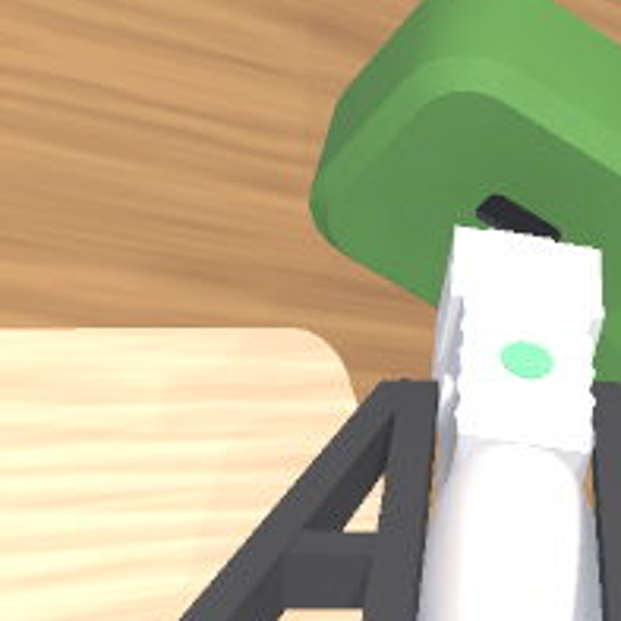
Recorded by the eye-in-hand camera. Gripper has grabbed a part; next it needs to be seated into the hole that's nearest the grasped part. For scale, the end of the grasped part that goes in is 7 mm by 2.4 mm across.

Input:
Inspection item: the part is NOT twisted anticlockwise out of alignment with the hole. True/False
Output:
False
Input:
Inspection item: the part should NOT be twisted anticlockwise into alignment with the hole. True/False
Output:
True
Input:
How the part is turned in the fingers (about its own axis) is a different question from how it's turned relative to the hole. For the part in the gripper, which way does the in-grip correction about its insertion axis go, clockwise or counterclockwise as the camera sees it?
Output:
counterclockwise
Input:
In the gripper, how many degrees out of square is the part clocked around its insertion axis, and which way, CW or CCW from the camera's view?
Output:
9.9° CW
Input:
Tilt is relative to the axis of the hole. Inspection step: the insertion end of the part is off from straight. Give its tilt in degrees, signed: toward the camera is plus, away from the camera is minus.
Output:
-10.0°
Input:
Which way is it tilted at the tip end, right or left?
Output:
left
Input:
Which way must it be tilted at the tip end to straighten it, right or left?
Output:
right
